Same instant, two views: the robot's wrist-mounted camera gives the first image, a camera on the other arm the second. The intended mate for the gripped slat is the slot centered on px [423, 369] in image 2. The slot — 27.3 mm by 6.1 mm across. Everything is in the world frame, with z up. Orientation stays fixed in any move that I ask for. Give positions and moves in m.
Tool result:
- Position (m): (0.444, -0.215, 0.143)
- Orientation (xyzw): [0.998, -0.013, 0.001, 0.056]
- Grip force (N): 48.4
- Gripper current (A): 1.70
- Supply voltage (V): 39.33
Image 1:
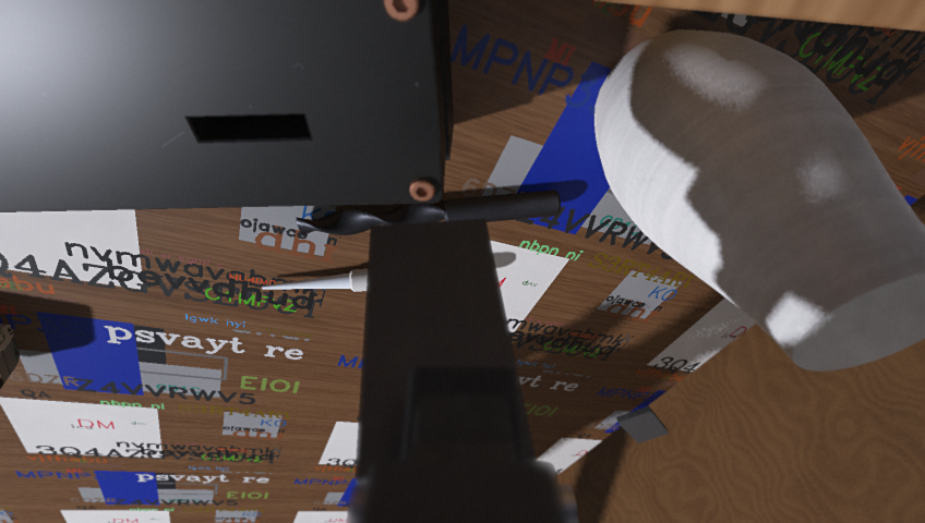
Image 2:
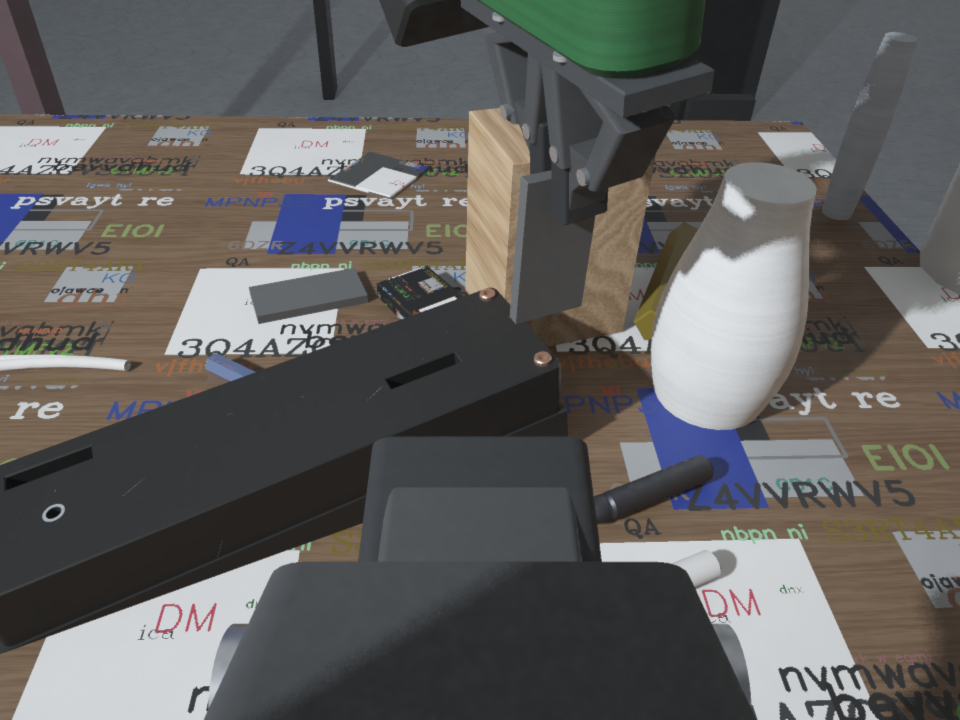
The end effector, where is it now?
(0.444, -0.215, 0.143)
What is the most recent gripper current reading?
1.70 A
